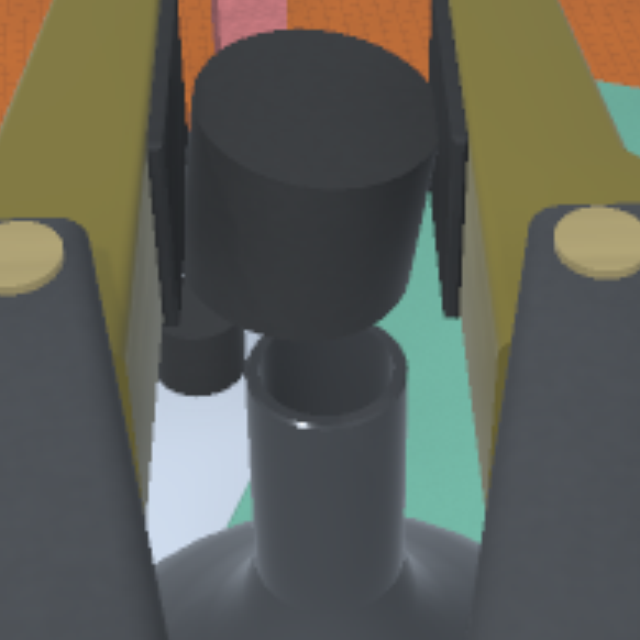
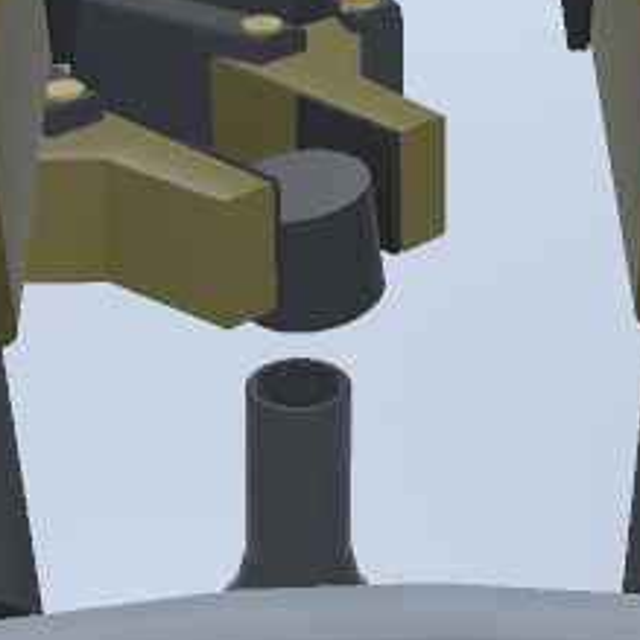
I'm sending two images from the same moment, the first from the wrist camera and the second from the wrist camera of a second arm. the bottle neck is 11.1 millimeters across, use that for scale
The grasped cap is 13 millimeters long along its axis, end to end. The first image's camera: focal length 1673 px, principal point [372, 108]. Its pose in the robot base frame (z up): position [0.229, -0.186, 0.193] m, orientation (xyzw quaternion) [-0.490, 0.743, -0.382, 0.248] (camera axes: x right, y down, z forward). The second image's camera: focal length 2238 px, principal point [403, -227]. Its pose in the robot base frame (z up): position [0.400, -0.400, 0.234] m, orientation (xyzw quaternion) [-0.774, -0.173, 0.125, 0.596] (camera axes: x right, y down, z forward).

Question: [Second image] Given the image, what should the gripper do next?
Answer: Tilt the grasped cap's rear end 8° to the right and 2° further from the camera, pivoting on its lower end. Shift the grasped cap 1.6 mm to the left and 1.1 mm nearer to the camera. Then slide it straight on.
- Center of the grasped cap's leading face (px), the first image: [294, 258]
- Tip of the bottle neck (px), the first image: [326, 367]
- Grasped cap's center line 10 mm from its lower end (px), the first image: [312, 140]
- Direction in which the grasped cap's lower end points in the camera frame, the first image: [-0.14, 0.77, 0.62]
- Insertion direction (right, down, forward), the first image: [0.00, 0.81, 0.59]
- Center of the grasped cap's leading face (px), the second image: [313, 295]
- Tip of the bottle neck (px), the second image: [298, 384]
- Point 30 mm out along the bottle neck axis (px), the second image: [298, 116]
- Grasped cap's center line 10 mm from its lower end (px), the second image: [300, 209]
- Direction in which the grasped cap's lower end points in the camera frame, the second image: [0.12, 0.95, 0.30]
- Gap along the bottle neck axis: 9.6 mm
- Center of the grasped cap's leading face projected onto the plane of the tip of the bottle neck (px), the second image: [313, 378]
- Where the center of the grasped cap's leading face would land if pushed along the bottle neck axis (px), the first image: [298, 365]
